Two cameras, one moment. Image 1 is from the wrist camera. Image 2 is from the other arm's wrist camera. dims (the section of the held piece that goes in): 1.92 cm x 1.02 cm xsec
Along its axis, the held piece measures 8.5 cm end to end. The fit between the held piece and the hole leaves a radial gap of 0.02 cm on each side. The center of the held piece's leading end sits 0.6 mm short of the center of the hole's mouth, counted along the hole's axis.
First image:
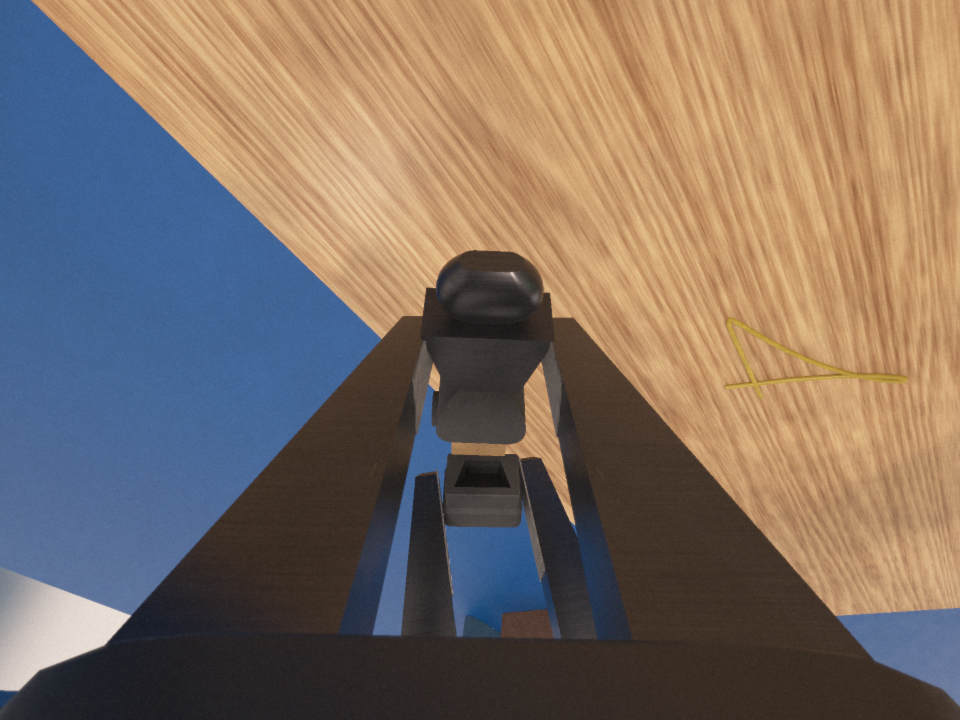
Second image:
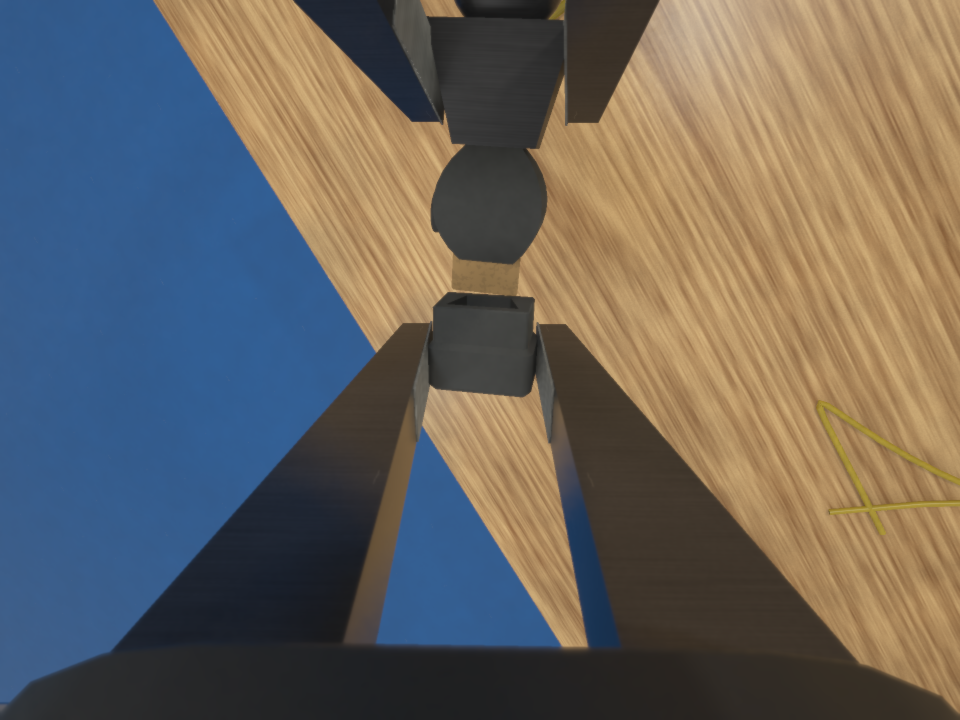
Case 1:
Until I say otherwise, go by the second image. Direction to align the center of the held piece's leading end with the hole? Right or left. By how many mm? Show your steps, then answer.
Tip at (487, 288), hole at (485, 301)
Gap along the axis ≈ 0.6 mm
Pushed straight in, it lands at (486, 290)
Its miss has a component of 1.3 px right
Scale that way ≈ 3.51 px/mm
Offset = 1.3 / 3.51 = 0.4 mm
Final answer: left, 0.4 mm

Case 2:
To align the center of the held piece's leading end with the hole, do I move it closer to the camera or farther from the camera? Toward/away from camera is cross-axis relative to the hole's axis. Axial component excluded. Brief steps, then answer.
The second image: tip at (487, 288), hole at (485, 301)
The first image: tip at (478, 443), hole at (482, 473)
Let g be the gap along the axis, d the offset away from the second image's camera, and s the offset to the right in the second image
s ≈ 0.4 mm
In the second image it looks 3.7 mm out along the axis: 0.97 g + 0.26 d = 3.7
In the first image it looks 10.8 mm out along the axis: 0.48 g + 0.86 d + 0.14 s = 10.8
Solving: g = 0.5 mm, d = 12.2 mm
Final answer: closer

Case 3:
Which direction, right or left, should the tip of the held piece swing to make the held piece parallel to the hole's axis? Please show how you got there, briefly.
Tip at (487, 288)
50 mm back along its center line: (499, 101)
If it were straight, that would be at (491, 101)
The difference has a component of 8.4 px right
At about 3.83 px/mm, that's 8.4 / 3.83 = 2.2 mm
Its rear end leans asin(2.2 / 50) = 3° that way, so its tip points left
Final answer: right
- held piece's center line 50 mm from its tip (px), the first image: (485, 354)
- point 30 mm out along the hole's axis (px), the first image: (482, 426)
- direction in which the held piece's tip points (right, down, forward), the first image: [-0.04, 0.65, 0.76]
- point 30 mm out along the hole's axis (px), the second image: (487, 186)
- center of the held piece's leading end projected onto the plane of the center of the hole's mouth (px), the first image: (478, 444)
